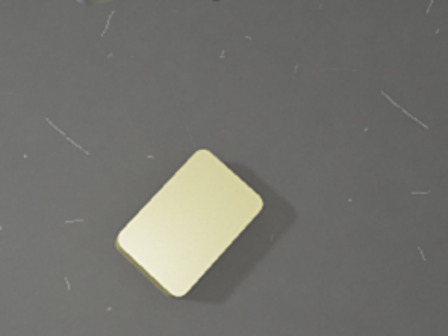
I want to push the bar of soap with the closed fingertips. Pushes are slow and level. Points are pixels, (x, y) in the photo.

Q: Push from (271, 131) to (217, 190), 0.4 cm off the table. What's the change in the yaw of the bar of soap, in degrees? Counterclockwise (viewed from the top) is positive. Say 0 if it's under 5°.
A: 0
